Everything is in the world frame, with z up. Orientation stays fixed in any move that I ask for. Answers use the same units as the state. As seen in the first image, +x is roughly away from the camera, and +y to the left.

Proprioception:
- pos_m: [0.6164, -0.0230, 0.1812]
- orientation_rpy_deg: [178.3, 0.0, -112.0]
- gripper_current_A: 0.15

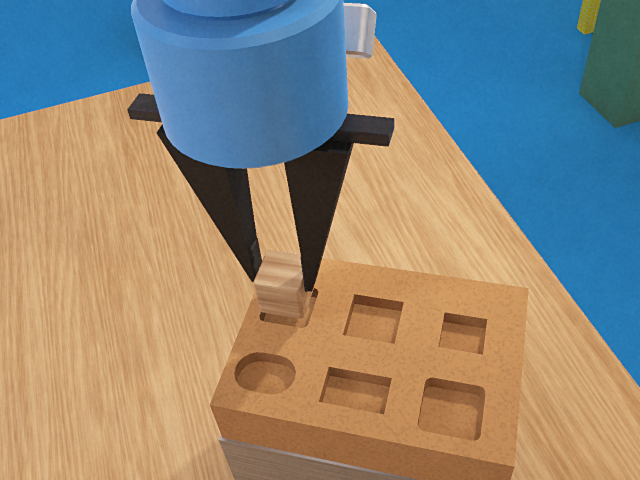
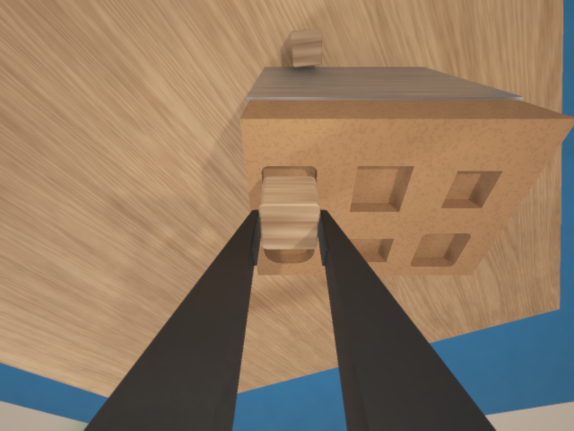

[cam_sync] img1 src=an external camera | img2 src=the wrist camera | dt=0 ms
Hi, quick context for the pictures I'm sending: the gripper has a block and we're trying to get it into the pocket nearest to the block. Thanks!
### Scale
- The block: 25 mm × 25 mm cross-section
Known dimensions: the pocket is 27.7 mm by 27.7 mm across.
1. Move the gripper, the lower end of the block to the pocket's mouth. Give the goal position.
[0.6169, -0.0231, 0.1746]
